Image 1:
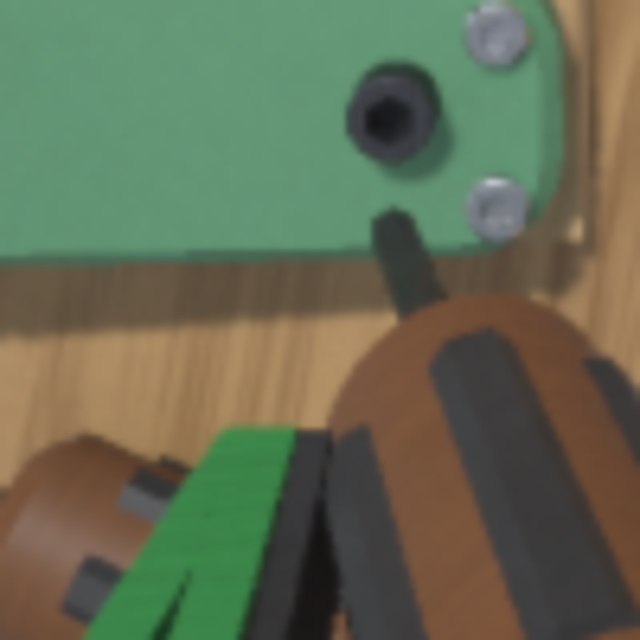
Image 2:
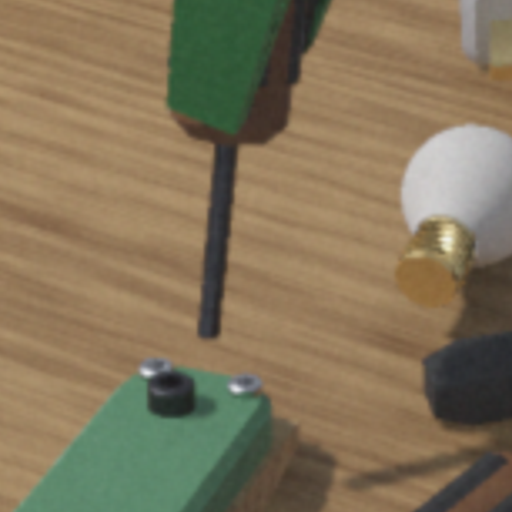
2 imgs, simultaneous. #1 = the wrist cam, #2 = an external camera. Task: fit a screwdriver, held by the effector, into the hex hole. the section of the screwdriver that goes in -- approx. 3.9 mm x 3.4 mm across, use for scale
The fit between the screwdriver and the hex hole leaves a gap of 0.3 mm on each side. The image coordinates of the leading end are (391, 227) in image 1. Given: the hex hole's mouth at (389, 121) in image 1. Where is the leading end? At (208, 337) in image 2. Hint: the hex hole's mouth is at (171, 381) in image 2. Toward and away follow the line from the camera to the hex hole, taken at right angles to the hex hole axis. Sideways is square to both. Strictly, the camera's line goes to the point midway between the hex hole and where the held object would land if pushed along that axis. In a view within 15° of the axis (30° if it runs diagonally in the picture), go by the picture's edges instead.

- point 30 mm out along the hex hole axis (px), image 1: (327, 269)
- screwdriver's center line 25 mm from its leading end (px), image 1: (444, 364)
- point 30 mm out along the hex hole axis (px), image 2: (168, 214)
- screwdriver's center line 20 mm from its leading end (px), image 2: (219, 215)
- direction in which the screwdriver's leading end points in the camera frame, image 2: [-0.11, 0.98, 0.18]
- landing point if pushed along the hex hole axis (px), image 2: (208, 383)
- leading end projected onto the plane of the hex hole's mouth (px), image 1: (405, 188)

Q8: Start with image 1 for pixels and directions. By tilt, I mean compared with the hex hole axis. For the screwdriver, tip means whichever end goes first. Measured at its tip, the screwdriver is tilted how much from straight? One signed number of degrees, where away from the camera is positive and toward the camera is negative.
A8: +6°

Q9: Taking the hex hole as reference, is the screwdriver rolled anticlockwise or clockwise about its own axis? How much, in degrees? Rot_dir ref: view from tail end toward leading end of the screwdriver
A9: Unclear from this view: probably between 27 deg clockwise and 7 deg anticlockwise. A closer look or another angle would help.

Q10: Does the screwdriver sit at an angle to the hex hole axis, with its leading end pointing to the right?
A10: no

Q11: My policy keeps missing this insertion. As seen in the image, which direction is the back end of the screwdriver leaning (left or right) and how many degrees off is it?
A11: Right, 15 degrees

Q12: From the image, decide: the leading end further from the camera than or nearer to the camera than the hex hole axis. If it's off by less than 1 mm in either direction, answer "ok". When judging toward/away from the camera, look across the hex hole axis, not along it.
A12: further

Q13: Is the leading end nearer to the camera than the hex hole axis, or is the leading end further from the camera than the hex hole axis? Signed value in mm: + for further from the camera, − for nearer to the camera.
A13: 5

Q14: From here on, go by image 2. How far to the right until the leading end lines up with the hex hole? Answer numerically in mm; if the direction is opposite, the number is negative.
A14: -6

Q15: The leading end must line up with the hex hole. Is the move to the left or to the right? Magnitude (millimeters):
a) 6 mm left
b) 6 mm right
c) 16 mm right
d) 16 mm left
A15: a
